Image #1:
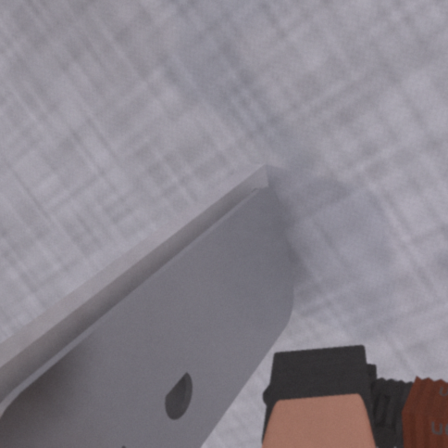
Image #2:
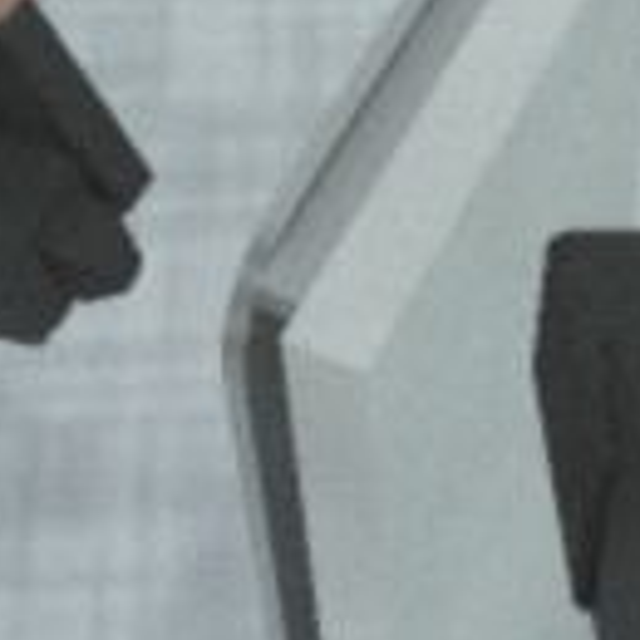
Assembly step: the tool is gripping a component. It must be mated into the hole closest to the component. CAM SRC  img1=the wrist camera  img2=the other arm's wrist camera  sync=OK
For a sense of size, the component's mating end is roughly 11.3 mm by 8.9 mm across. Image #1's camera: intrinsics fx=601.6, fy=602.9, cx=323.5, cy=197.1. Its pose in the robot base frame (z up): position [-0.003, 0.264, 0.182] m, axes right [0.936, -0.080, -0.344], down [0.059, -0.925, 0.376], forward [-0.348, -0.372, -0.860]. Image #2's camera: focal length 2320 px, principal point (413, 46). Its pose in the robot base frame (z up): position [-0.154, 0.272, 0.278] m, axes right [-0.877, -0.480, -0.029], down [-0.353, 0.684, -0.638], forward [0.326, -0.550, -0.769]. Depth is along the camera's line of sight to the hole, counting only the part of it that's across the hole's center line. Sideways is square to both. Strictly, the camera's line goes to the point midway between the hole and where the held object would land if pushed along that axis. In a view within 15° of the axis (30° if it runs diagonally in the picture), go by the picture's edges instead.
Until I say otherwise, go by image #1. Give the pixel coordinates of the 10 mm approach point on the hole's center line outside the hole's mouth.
(212, 400)
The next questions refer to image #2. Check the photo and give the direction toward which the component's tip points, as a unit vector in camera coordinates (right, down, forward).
[0.90, 0.32, -0.30]
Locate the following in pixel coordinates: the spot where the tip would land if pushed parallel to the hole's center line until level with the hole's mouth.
(379, 375)
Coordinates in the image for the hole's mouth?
(417, 329)
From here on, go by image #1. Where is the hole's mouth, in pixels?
(179, 395)
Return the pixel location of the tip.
(267, 392)
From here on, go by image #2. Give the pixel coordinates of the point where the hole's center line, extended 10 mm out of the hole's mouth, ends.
(329, 294)
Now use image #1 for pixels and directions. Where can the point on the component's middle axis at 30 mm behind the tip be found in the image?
(393, 412)
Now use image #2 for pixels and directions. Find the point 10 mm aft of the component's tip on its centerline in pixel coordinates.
(47, 238)
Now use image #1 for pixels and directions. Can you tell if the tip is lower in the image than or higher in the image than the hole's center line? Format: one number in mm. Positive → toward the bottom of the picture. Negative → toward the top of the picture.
-4
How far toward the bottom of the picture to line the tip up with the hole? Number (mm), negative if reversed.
4
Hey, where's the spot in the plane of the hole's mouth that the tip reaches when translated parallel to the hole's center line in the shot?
(165, 377)
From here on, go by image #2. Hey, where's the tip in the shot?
(130, 273)
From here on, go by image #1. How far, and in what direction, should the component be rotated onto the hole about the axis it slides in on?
6 degrees counterclockwise
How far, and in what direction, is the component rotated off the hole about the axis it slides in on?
6 degrees clockwise
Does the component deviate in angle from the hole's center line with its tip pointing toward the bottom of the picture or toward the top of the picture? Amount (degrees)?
0°
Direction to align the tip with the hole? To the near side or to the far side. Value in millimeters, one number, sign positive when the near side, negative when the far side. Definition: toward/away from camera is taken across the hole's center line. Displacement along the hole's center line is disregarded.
-8
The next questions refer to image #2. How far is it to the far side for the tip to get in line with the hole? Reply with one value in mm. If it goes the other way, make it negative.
7
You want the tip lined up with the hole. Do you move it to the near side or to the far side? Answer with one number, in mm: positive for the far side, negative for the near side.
7
